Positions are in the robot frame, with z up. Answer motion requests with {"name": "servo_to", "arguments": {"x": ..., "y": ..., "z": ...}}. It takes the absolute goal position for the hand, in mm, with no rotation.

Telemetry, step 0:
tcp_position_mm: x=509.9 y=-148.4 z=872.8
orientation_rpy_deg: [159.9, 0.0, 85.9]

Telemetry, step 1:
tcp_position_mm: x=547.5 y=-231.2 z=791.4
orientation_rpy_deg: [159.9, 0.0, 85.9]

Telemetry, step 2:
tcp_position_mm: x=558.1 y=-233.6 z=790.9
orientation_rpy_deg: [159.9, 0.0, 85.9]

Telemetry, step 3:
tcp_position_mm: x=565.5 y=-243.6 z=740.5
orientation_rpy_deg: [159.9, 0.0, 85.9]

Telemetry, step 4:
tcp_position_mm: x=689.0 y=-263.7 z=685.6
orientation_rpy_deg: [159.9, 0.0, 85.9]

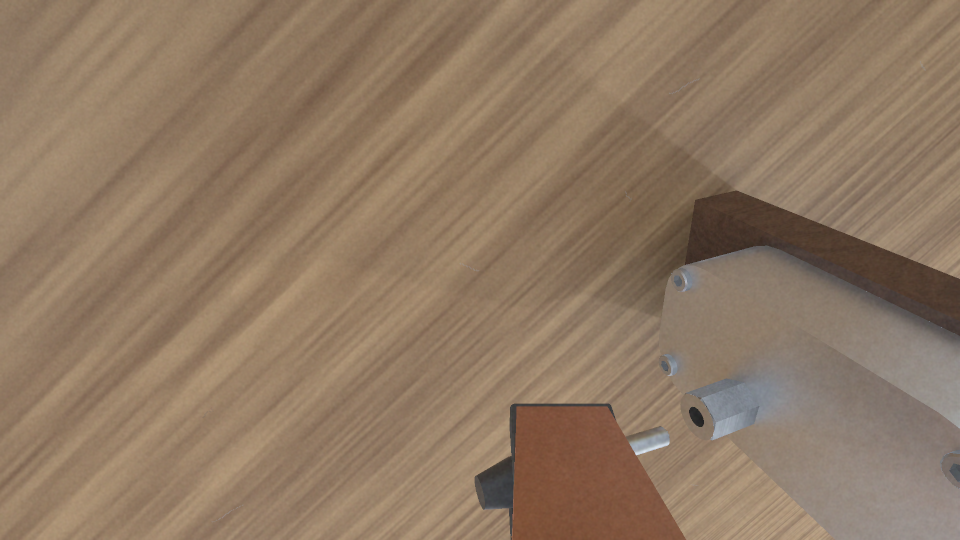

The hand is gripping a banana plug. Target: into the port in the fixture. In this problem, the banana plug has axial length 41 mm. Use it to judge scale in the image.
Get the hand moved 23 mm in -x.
{"name": "servo_to", "arguments": {"x": 666.0, "y": -263.7, "z": 685.6}}
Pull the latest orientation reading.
[159.9, 0.0, 85.9]
